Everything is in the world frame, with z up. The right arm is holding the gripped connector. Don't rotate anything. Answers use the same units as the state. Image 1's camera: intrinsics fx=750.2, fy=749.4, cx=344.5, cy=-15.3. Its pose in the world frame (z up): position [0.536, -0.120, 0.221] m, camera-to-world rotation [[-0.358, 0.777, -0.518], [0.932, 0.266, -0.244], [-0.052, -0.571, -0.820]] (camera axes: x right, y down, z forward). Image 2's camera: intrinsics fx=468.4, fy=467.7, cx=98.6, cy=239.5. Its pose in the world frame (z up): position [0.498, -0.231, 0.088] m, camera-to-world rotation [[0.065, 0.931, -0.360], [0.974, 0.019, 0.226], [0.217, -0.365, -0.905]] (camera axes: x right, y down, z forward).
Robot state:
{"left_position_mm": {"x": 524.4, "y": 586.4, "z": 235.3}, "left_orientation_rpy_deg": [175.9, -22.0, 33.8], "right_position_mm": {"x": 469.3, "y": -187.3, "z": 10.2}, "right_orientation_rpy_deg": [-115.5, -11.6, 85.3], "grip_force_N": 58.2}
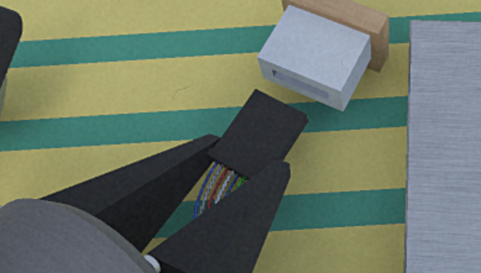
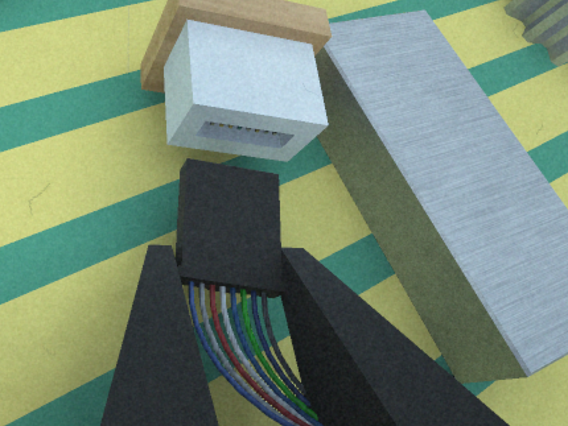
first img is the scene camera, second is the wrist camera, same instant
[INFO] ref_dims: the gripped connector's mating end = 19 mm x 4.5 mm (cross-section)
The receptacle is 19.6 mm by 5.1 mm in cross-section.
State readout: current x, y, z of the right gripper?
{"x": 469.3, "y": -187.3, "z": 10.2}
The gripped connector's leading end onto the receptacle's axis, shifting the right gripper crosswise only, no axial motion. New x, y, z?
{"x": 469.5, "y": -184.4, "z": 12.9}
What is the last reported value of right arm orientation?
[-115.5, -11.6, 85.3]
